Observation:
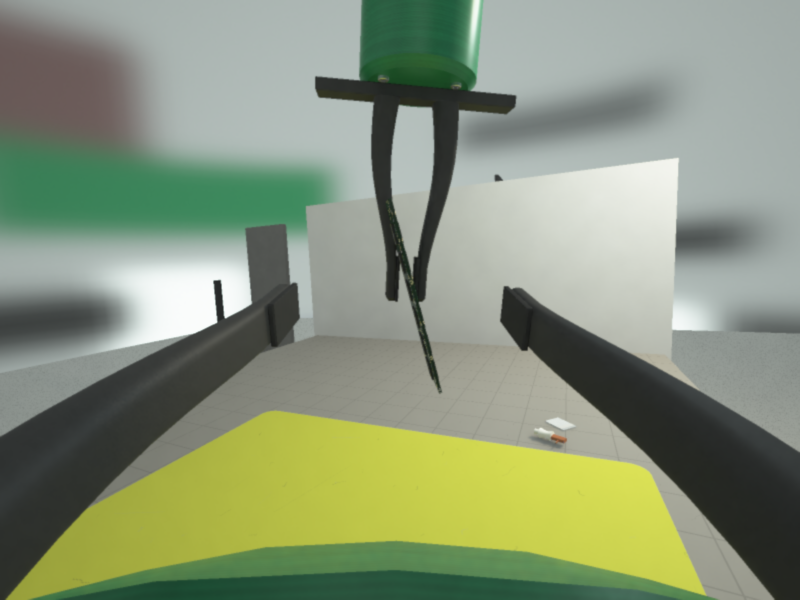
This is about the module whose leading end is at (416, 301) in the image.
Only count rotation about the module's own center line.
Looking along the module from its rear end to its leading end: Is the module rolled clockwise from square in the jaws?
yes

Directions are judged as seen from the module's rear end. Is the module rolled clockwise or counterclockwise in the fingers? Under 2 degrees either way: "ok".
clockwise

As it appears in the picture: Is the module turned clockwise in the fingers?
no

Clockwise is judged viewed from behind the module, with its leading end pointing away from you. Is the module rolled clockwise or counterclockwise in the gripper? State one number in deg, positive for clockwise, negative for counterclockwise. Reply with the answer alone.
+18
